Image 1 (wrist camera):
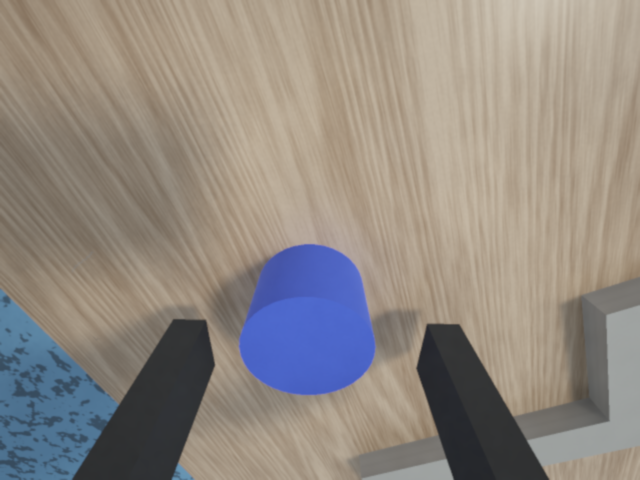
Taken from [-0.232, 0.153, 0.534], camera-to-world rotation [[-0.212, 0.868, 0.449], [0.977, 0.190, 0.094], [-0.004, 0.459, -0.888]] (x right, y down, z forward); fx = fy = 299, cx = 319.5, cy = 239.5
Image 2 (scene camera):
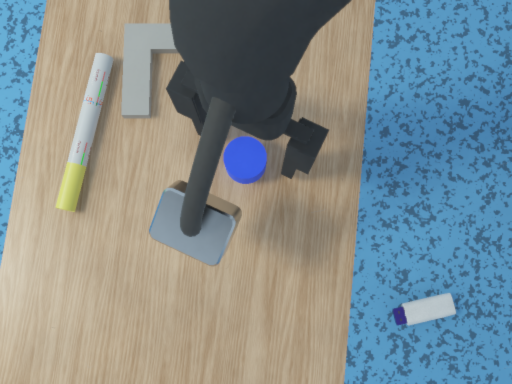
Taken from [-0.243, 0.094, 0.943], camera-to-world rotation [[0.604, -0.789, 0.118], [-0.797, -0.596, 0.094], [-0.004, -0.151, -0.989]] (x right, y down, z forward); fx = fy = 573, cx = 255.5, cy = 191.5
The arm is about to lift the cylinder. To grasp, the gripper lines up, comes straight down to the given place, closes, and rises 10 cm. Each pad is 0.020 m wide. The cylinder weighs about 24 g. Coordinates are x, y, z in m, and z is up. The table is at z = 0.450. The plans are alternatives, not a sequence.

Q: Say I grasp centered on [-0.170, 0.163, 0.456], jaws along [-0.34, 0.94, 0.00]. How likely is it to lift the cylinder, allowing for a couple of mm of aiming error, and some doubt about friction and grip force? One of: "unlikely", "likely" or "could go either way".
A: likely

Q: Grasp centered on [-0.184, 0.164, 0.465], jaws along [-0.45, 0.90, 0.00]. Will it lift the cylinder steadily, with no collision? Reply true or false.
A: true

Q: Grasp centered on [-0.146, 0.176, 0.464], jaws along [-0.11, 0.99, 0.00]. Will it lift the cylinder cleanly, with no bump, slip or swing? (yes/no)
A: no

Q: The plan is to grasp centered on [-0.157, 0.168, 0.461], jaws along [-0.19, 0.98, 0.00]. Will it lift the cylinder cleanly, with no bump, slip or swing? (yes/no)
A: yes

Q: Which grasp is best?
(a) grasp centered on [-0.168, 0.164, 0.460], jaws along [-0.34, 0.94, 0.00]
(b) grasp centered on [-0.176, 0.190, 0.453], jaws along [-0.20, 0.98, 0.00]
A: (a)
